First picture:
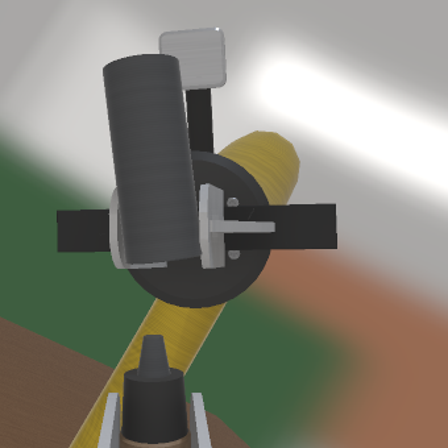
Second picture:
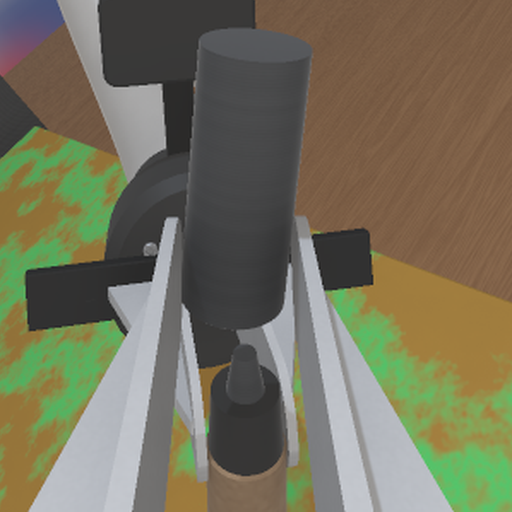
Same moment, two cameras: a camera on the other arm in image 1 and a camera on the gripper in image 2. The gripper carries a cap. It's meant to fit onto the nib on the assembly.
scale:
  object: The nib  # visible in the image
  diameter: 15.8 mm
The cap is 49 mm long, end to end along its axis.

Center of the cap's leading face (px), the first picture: (164, 259)
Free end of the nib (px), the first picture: (153, 336)
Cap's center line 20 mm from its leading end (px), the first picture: (154, 179)
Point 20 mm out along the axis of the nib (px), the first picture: (151, 252)
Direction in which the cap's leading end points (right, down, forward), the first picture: [0.12, 0.99, -0.04]
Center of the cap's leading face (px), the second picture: (232, 294)
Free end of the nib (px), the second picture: (244, 352)
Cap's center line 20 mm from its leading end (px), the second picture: (241, 197)
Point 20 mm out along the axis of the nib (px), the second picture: (243, 266)
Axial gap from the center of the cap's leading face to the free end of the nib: 18.0 mm
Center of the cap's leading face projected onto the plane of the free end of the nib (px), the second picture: (233, 374)
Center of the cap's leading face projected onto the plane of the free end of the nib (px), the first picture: (165, 331)

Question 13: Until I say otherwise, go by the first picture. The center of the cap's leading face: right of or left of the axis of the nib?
Right

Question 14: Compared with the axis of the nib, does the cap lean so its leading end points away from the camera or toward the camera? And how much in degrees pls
1.2° away

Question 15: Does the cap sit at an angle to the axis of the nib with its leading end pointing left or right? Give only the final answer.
Right

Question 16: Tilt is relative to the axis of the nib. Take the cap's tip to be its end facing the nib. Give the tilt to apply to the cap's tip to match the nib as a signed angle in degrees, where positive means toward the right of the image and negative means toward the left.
-6.0°

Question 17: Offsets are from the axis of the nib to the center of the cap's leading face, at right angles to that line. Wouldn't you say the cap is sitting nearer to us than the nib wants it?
No

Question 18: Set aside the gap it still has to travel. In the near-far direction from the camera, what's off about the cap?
It's too far from the camera.

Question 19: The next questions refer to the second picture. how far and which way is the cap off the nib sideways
2.3 mm left
